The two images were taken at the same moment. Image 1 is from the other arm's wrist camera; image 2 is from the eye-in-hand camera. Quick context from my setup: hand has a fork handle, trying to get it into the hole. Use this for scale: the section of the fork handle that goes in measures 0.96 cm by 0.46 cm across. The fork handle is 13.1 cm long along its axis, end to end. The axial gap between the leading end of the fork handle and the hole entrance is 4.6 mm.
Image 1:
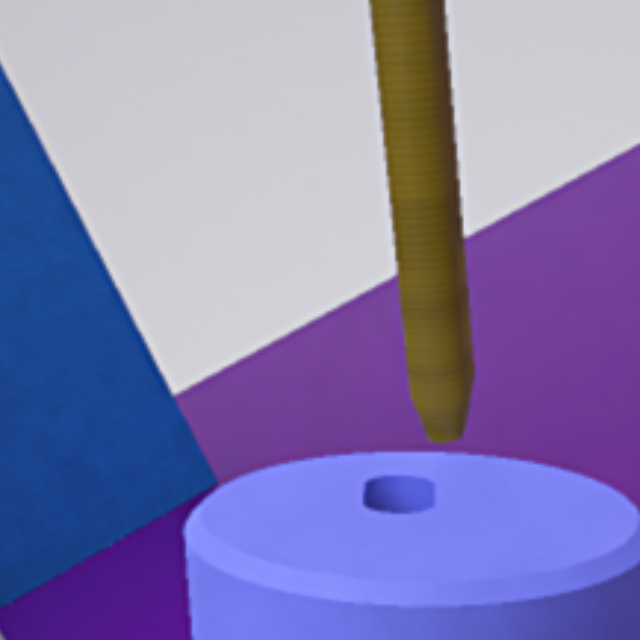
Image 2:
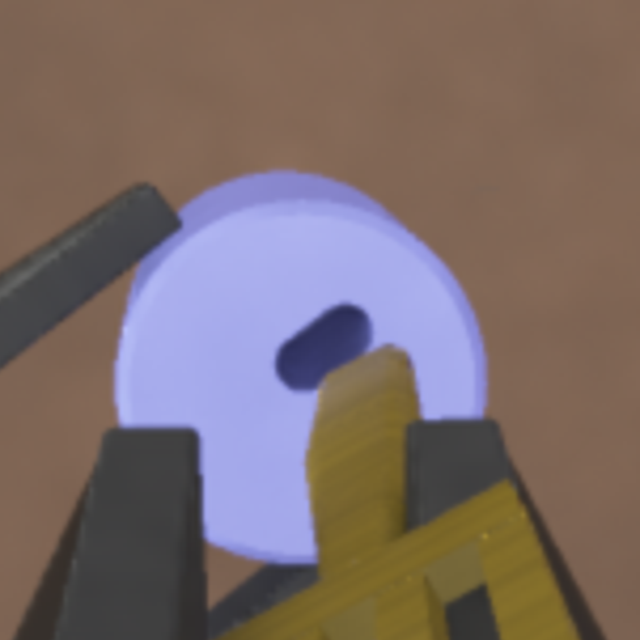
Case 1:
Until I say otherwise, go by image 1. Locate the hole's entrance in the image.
x=399, y=493
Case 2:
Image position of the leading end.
x=447, y=432
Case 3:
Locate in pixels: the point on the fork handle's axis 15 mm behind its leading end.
x=429, y=239
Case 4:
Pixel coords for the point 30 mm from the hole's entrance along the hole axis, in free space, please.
x=396, y=88
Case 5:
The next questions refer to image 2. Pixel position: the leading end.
x=366, y=375
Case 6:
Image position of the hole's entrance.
x=324, y=348
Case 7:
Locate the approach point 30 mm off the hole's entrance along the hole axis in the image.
x=348, y=402
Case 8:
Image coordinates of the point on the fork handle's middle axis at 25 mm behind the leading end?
x=365, y=409
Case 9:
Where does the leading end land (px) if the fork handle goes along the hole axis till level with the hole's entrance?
x=362, y=367
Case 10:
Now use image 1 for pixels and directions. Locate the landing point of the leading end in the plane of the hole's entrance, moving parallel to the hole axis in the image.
x=447, y=488
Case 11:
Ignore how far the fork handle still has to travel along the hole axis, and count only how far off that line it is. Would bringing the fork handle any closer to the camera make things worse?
No
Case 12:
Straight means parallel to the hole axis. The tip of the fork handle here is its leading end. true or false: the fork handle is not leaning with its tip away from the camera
false
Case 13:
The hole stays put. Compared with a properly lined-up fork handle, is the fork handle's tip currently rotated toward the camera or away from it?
The tip is rotated 2° away from the camera.
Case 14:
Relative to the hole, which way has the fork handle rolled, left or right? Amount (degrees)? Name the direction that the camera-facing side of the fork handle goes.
Left, 8 deg
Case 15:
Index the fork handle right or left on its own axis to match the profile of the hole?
Right
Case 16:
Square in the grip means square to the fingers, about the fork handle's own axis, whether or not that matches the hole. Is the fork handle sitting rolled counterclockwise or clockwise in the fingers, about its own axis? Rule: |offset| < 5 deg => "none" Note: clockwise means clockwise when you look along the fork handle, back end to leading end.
Counterclockwise
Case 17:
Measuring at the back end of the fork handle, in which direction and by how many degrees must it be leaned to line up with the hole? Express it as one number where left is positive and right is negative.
-6°
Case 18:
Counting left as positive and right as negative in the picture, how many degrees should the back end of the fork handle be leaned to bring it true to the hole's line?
-6°
